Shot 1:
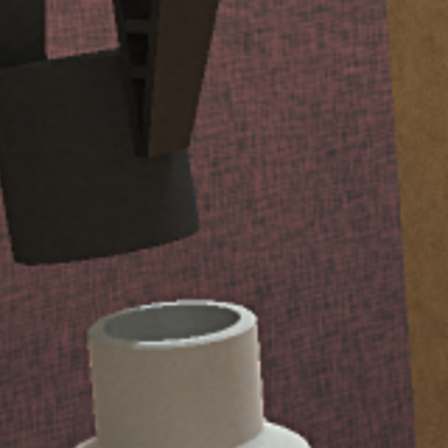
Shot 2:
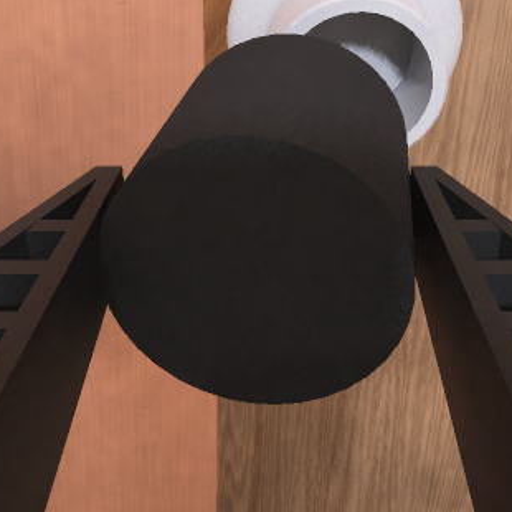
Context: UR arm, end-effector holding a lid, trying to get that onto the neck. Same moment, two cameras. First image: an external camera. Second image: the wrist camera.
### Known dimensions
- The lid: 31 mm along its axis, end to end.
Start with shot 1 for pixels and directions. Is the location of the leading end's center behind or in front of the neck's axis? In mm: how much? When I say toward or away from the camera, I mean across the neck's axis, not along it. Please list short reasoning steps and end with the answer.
Shot 1: leading end at (107, 245), neck at (171, 322)
Shot 2: leading end at (291, 143), neck at (357, 85)
Let g be the gap along the axis, d the offset away from shot 1's camera, and s the offset to the right in shot 1
s ≈ -9.5 mm
In shot 1 it looks 13.5 mm out along the axis: 0.97 g + 0.25 d = 13.5
In shot 2 it looks 5.3 mm out along the axis: 0.37 g - 0.78 d - 0.5 s = 5.3
Solving: g = 12.6 mm, d = 5.3 mm
Answer: Behind, 5.3 mm

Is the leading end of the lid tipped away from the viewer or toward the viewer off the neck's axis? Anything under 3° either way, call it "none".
Toward

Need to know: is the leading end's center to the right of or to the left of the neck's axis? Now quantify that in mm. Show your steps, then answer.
Leading end at (107, 245), neck at (171, 322)
Gap along the axis ≈ 12.6 mm
Pushed straight on, it lands at (113, 319)
Its miss has a component of 57.4 px to the left
Scale that way ≈ 6.06 px/mm
Offset = 57.4 / 6.06 = 9.5 mm
Answer: Left, 9.5 mm
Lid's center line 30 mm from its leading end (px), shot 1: (76, 66)
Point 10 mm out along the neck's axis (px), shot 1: (166, 262)
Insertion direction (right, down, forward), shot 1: [0.07, 0.99, 0.15]
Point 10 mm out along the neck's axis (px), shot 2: (364, 110)
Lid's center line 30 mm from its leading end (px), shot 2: (254, 272)
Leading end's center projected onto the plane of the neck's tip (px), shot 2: (290, 107)

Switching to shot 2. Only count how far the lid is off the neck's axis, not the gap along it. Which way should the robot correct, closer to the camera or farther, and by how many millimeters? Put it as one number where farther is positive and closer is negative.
-2.0 mm

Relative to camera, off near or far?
Far
